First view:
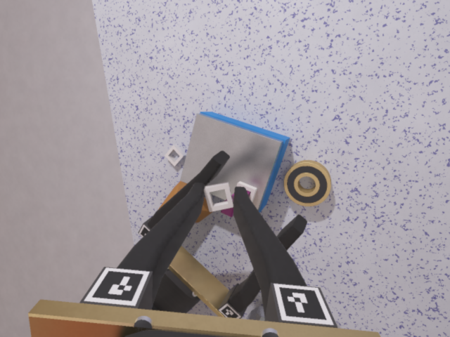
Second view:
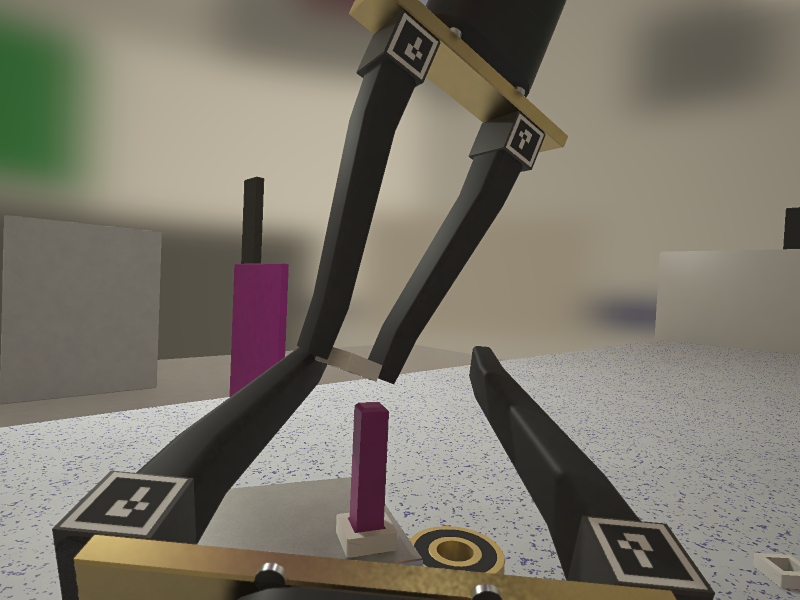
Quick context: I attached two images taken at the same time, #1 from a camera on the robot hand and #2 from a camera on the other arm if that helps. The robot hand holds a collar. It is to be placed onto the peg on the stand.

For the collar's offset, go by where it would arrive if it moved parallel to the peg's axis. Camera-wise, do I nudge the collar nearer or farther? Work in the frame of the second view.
nearer
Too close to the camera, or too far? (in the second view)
Too far.
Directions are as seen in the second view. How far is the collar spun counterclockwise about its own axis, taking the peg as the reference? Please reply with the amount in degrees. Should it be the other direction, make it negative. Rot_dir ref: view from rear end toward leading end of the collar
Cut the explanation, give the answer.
30
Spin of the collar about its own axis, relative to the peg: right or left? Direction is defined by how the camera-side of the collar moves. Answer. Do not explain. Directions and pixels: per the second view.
Right
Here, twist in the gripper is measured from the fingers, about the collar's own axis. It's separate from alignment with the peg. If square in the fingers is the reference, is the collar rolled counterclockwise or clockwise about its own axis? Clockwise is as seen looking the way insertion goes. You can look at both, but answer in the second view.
Counterclockwise
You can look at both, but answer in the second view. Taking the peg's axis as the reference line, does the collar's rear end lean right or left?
Right
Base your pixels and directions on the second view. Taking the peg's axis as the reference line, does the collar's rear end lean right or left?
Right
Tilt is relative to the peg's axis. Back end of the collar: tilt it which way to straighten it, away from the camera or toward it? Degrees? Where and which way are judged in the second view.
Toward the camera, 11°
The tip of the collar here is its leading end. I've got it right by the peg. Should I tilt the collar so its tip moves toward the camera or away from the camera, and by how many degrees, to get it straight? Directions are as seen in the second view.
Tip away from the camera, 11°
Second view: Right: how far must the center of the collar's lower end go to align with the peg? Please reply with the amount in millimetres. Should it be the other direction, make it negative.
9.6
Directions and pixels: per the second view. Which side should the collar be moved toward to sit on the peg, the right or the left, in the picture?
right
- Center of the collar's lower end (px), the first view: x=218, y=195
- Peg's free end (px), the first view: x=227, y=209
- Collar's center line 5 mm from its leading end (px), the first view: x=218, y=197
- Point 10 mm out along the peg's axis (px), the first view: x=222, y=214
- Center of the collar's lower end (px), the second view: x=345, y=370
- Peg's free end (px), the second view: x=371, y=404
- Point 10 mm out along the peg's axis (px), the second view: x=372, y=375
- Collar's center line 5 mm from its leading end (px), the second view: x=350, y=357
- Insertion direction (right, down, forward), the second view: [-0.05, 1.00, 0.03]
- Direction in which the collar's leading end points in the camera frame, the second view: [-0.33, 0.92, -0.19]
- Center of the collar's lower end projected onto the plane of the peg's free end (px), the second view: x=344, y=396
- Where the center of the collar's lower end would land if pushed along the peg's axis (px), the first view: x=223, y=191
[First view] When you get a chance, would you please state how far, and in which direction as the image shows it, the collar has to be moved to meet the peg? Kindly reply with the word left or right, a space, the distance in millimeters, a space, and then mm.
right 2.8 mm
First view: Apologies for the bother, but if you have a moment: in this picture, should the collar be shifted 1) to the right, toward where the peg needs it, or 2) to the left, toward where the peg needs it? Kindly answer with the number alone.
1
